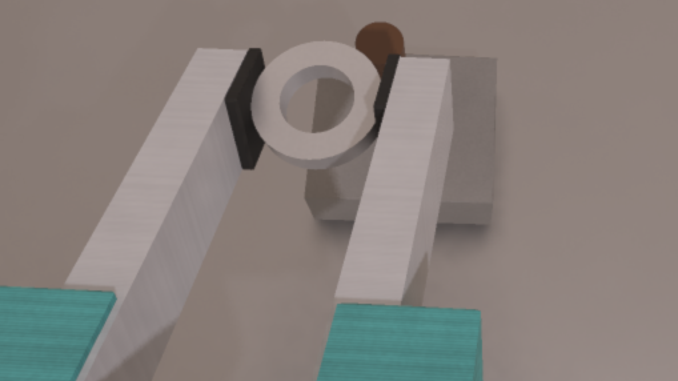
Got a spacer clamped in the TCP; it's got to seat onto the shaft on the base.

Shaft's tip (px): (379,42)
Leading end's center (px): (323,110)
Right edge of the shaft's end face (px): (403,37)
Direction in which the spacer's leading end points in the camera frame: [0.00, 0.42, 0.91]
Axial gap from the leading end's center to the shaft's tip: 35.9 mm
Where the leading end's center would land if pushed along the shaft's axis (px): (344,176)
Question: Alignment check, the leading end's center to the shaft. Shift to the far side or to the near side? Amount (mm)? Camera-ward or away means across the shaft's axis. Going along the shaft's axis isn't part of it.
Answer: 30.7 mm to the far side
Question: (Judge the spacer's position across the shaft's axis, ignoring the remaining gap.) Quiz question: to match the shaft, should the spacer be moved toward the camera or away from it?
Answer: Away from it
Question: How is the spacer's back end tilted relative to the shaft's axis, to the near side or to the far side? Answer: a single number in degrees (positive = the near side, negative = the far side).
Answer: -2
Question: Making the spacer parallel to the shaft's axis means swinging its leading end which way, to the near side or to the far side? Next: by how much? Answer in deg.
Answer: 2° to the far side
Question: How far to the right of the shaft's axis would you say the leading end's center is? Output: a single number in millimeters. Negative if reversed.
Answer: -14.1
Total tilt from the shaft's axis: 5°
